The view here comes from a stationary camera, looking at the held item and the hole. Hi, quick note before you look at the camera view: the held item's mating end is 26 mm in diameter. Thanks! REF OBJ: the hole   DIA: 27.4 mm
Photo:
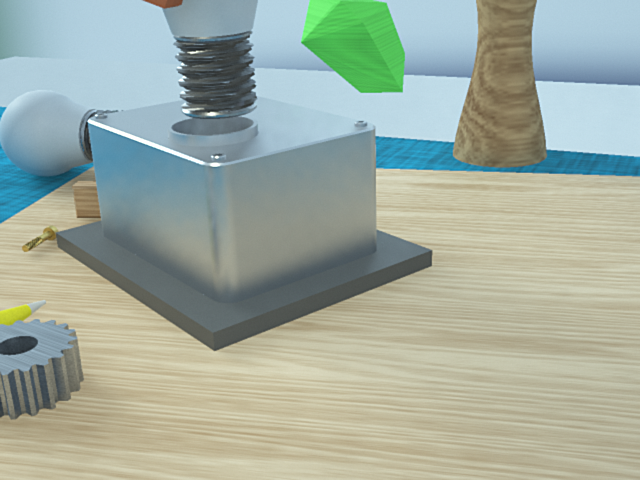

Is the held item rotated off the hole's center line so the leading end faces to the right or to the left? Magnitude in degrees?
Right, 0.8°
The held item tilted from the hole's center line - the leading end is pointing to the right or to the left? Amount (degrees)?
Right, 0.8°
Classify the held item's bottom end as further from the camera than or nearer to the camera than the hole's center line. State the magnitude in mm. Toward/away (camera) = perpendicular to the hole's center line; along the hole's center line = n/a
Further, 0.4 mm
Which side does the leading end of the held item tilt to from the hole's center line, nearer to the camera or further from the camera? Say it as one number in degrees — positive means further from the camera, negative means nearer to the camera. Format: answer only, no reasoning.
1.1
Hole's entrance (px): (212, 124)
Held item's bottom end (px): (219, 110)
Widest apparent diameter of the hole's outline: 82 px
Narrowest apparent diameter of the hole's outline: 19 px
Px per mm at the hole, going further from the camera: 0.7
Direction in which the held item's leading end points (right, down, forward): [0.05, 0.92, 0.38]
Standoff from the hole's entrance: 4.7 mm
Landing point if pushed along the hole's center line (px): (220, 124)
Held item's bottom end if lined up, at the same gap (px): (211, 110)
